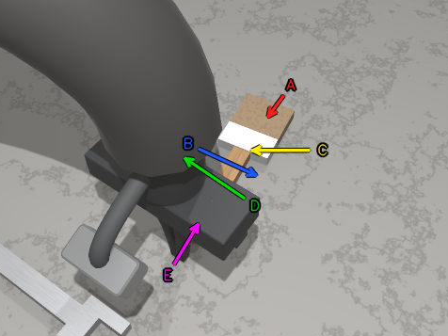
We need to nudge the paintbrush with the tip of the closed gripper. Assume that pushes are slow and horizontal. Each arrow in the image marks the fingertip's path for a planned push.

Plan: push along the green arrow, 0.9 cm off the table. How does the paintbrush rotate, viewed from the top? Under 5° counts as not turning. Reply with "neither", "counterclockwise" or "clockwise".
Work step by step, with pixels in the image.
The push goes from (243, 197) to (185, 158).
In the image, it goes mostly left.
The center of mass is at (243, 150).
The push's line passes below the center of mass.
Pushing left, below the center of mass, turns it clockwise.
Answer: clockwise
